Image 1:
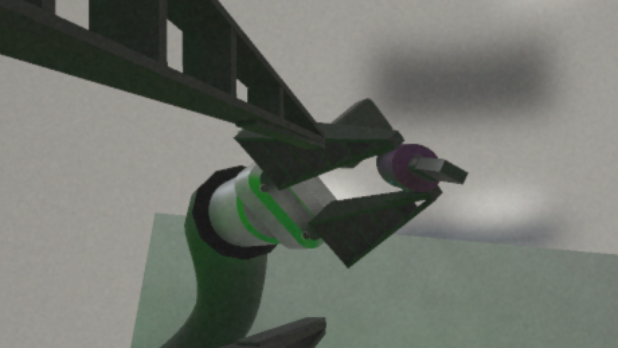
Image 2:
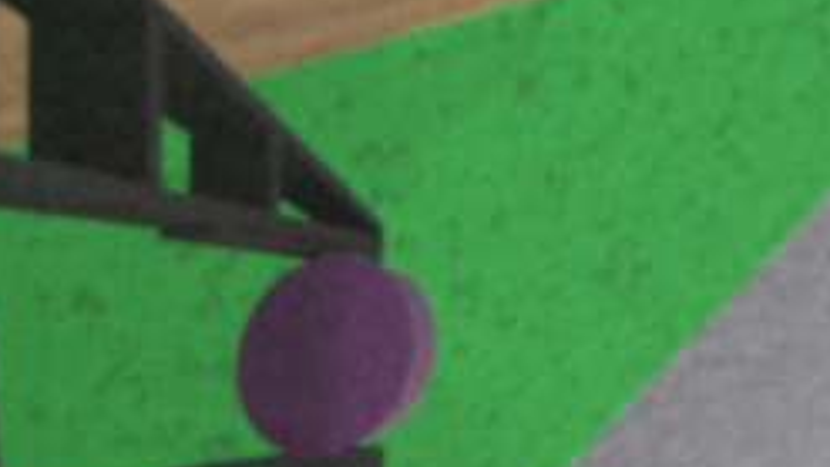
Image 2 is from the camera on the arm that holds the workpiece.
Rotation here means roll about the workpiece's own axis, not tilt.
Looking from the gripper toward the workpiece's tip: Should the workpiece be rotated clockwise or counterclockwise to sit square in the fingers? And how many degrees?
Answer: Counterclockwise, 25 degrees
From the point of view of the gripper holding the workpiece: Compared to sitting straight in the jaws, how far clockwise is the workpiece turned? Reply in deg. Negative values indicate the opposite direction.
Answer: +25
